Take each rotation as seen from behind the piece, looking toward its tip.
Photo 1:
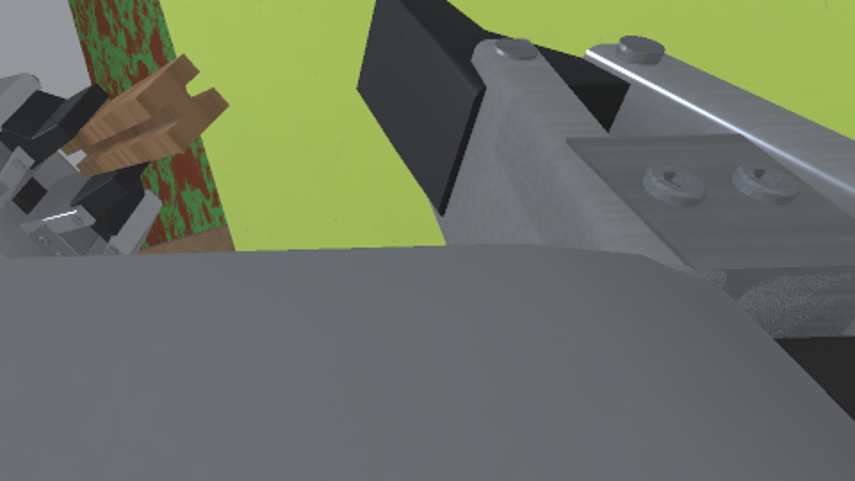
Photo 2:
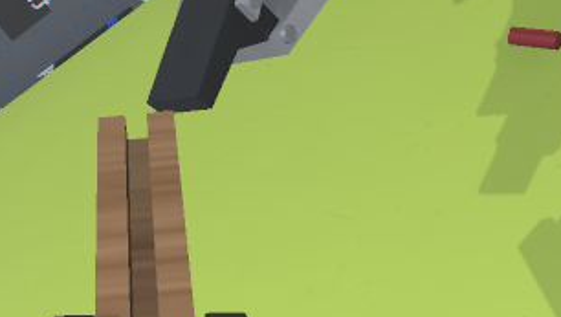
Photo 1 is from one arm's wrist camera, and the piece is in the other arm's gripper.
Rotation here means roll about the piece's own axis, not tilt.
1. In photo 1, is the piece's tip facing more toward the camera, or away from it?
Toward
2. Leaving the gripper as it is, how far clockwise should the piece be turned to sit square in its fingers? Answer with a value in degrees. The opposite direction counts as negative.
4
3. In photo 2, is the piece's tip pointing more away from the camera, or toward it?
Away
